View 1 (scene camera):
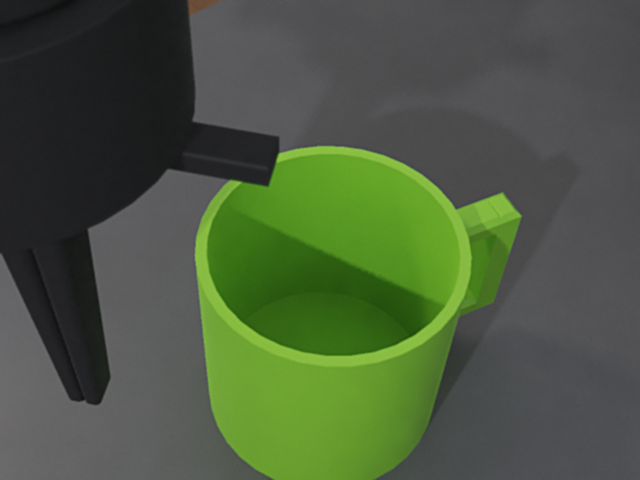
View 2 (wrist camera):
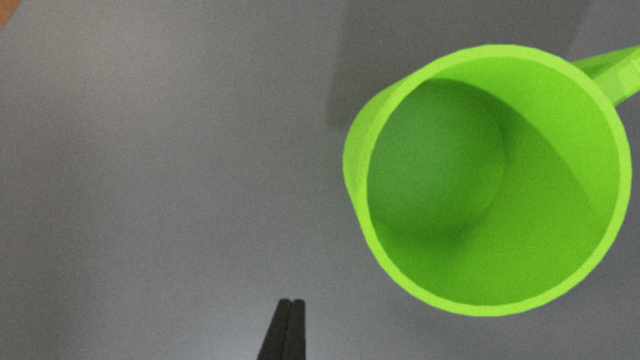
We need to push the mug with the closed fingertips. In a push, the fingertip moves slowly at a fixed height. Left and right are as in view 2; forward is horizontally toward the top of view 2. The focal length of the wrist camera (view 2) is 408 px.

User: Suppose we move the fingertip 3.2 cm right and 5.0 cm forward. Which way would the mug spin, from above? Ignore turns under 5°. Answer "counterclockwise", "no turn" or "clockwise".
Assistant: clockwise

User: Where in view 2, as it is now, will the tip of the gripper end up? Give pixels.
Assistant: (377, 184)

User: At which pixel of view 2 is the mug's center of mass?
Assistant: (456, 161)

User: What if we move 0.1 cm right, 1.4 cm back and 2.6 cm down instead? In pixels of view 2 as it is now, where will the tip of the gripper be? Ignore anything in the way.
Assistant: (299, 312)

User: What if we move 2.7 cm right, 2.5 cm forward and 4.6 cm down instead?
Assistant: (353, 221)

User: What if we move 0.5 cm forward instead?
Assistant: (291, 298)

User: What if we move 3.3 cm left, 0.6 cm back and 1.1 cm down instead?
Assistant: (216, 311)

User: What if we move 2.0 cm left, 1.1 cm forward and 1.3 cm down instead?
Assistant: (247, 271)

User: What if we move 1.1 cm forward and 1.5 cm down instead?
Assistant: (294, 270)
